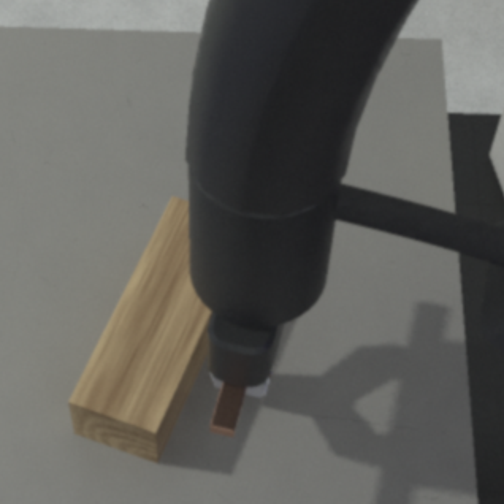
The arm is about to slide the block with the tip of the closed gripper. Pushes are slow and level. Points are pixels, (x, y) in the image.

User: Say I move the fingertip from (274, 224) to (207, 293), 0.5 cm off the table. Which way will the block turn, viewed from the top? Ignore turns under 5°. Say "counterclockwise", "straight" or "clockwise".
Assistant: straight
